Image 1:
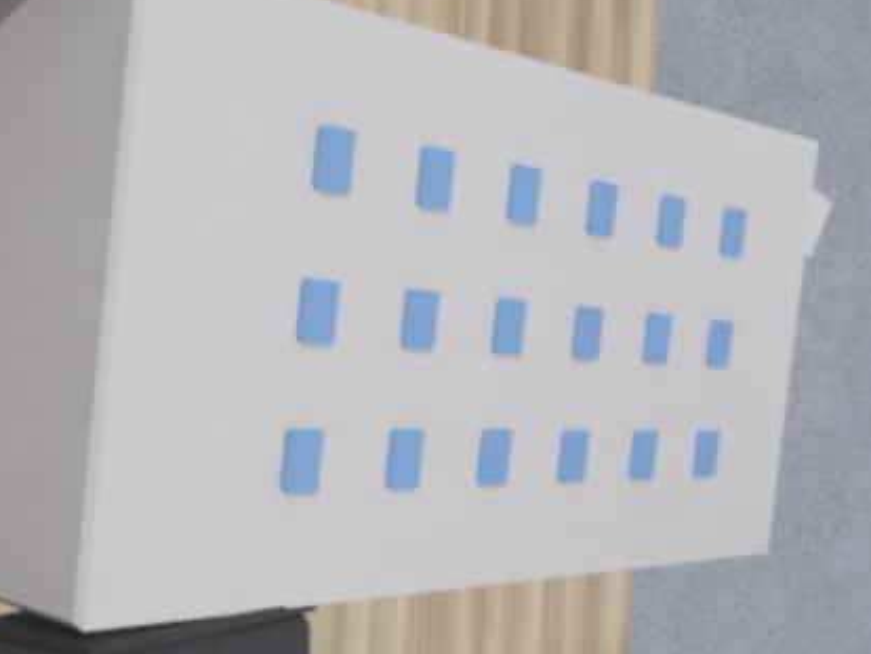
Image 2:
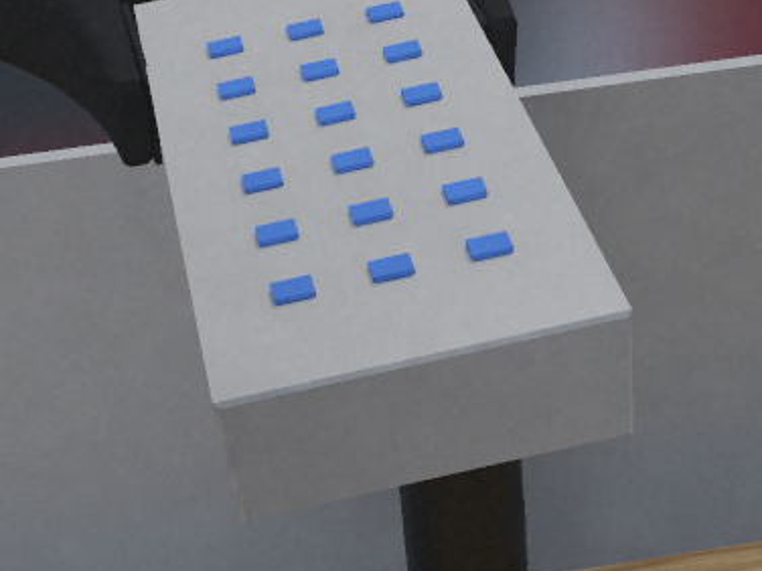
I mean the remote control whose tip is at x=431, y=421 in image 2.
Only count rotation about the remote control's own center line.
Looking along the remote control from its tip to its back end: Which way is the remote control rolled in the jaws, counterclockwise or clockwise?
Counterclockwise
